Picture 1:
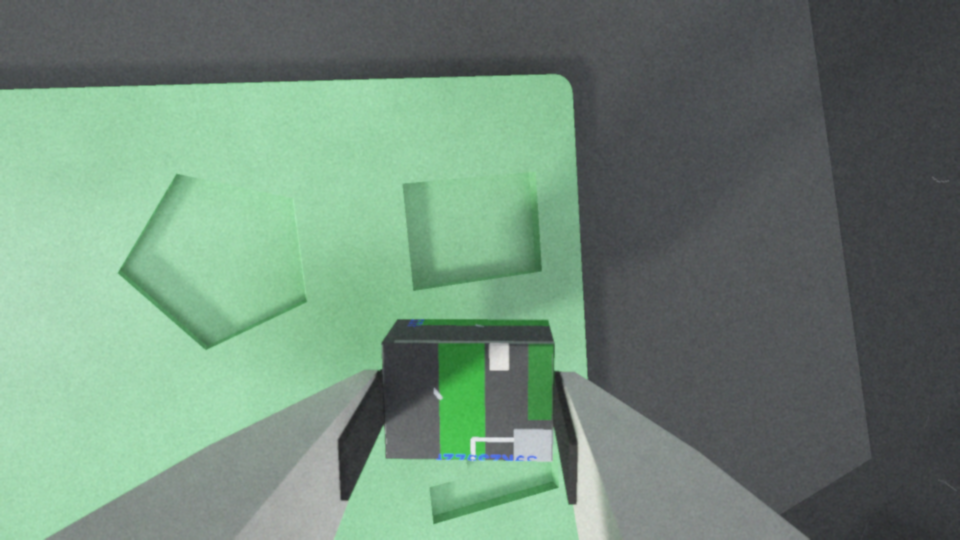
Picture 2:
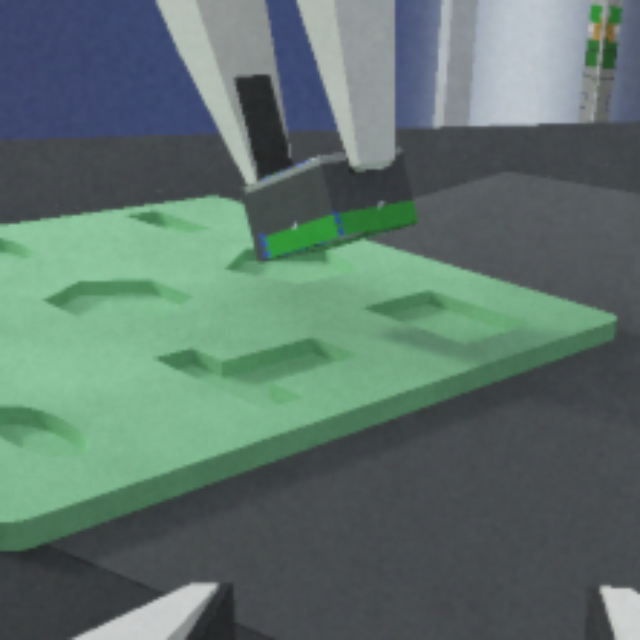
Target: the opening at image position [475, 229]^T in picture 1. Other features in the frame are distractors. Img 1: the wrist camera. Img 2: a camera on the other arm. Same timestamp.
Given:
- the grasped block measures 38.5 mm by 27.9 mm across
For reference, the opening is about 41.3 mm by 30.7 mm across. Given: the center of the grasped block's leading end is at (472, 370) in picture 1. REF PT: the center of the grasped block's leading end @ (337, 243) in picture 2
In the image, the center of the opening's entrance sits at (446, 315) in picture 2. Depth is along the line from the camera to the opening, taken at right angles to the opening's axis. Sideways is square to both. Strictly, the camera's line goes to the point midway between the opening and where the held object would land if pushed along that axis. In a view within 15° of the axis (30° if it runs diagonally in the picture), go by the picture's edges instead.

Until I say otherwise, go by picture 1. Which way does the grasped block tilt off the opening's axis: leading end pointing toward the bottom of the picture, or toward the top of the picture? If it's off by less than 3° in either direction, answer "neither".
Up

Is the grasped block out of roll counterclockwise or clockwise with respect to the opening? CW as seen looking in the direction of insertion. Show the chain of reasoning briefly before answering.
Across its leading end, its midline runs from (401, 370) to (545, 371)
Matched to the opening, that would run from (401, 375) to (545, 366)
So it's rolled about 4° clockwise
Answer: Clockwise

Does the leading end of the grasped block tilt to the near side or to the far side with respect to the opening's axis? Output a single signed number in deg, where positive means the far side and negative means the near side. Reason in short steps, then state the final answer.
Leading end at (472, 370)
20 mm back along its center line: (468, 400)
If it were straight, that would be at (503, 395)
The difference has a component of 25.7 px to the near side
At about 3.9 px/mm, that's 25.7 / 3.9 = 6.6 mm
Its back end leans asin(6.6 / 20) = 19° that way, so its leading end points to the far side
Answer: 19

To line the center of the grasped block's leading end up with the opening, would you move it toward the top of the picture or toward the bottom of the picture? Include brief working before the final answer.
Leading end at (472, 370), opening at (475, 229)
Gap along the axis ≈ 24.0 mm
Pushed straight in, it lands at (445, 347)
Its miss has a component of 119.0 px toward the bottom of the picture
Scale that way ≈ 3.39 px/mm
Offset = 119.0 / 3.39 = 35.1 mm
Answer: Up
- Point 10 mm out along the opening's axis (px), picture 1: (488, 232)
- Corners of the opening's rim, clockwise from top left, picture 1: (402, 183), (535, 171), (542, 271), (413, 291)
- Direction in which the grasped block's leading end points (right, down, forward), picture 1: [0.04, -0.18, 0.98]
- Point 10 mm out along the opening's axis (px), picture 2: (448, 283)
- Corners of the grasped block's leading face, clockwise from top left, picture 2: (260, 263), (339, 239), (416, 224), (335, 248)
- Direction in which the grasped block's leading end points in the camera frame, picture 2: [0.23, 0.97, 0.10]
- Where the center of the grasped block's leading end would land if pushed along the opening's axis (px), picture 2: (334, 326)

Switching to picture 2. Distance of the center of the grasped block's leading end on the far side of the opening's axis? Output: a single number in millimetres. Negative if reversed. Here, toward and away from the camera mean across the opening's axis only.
-15.9

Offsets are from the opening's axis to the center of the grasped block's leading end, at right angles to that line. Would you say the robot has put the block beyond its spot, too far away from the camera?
No

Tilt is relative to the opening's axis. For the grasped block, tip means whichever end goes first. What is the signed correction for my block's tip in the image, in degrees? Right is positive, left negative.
-17°
